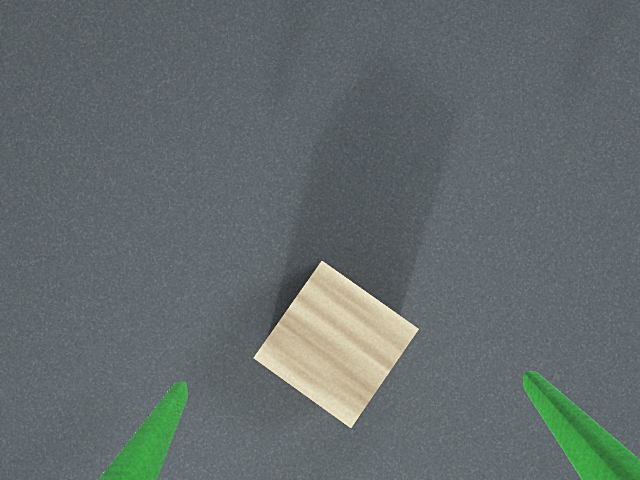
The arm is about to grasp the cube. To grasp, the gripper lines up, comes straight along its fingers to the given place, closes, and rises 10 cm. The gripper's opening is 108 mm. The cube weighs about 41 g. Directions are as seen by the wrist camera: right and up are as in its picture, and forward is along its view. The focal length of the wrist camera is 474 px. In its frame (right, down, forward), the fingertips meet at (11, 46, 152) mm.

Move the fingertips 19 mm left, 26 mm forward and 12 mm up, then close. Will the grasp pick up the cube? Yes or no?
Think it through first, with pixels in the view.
Open fingertips: (156, 336) and (444, 327)
Their height above the table: 27 mm
Way in: clear.
The fingers overlap it by 17 mm from their tips.
Width at the pads: 55 mm
Once gripped, the pads press on it about 10° from head-on.
Weight: about 41 g
Center of mass: (334, 335)
The pads can hold that.
Answer: Yes

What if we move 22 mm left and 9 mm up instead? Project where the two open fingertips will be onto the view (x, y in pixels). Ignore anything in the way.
(119, 361) and (455, 350)

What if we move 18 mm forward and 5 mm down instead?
(201, 387) and (502, 378)

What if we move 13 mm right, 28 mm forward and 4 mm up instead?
(243, 356) and (526, 347)

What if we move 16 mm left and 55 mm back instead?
(34, 472) and (557, 457)

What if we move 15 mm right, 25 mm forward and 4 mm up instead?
(246, 358) and (534, 350)

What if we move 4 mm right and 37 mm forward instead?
(223, 360) and (494, 352)
